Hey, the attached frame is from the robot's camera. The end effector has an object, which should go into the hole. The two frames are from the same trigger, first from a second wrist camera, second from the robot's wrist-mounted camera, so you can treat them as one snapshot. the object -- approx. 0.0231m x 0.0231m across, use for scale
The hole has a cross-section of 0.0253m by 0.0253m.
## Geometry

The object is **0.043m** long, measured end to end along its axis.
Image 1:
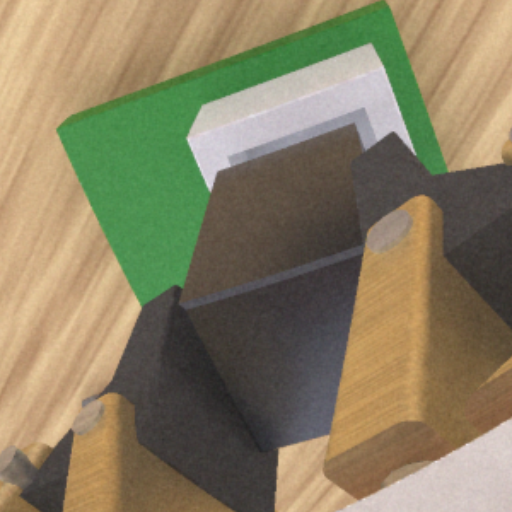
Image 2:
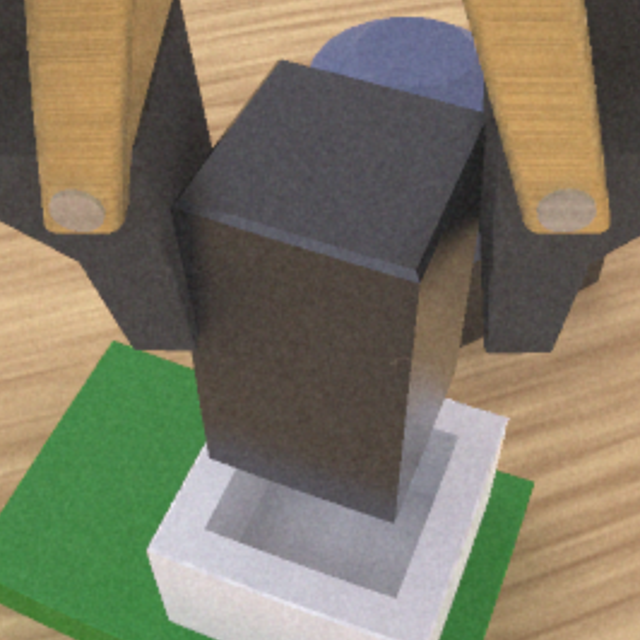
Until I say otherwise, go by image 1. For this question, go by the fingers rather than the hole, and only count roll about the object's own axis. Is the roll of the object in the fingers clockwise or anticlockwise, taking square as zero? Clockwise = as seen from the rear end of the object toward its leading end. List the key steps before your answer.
Across its leading end, its midline runs from (248, 230) to (374, 186)
Square in the fingers, that would run from (259, 246) to (364, 168)
So it's rolled about 18° clockwise
So: clockwise
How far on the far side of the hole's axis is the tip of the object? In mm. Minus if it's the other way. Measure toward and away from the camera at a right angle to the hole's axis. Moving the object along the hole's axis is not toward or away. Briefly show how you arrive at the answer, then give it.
Image 1: leading end at (311, 209), hole at (320, 196)
Image 2: leading end at (336, 417), hole at (335, 482)
Let g be the gap along the axis, d the offset away from image 1's camera, and s the offset to the right in image 1
s ≈ -1.8 mm
In image 1 it looks 2.0 mm out along the axis: 0.38 g + 0.93 d + 0.02 s = 2.0
In image 2 it looks 7.9 mm out along the axis: 0.51 g - 0.68 d - 0.53 s = 7.9
Solving: g = 10.7 mm, d = -2.2 mm
So: -2.2
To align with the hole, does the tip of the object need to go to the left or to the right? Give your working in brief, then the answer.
Leading end at (311, 209), hole at (320, 196)
Gap along the axis ≈ 10.7 mm
Pushed straight in, it lands at (310, 185)
Its miss has a component of 10.1 px to the left
Scale that way ≈ 5.72 px/mm
Offset = 10.1 / 5.72 = 1.8 mm
So: right
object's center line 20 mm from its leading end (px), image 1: (313, 266)
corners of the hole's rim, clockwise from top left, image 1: (227, 156), (364, 107), (411, 231), (279, 277)
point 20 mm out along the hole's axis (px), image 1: (324, 245)
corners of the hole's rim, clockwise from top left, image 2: (283, 378), (458, 436), (396, 598), (204, 529)
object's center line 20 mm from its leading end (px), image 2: (337, 312)
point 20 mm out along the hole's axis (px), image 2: (336, 392)
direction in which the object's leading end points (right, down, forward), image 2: [-0.07, 0.71, 0.70]
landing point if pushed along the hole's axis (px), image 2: (335, 463)
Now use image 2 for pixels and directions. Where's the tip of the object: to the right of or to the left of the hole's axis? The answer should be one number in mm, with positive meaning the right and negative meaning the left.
0.0
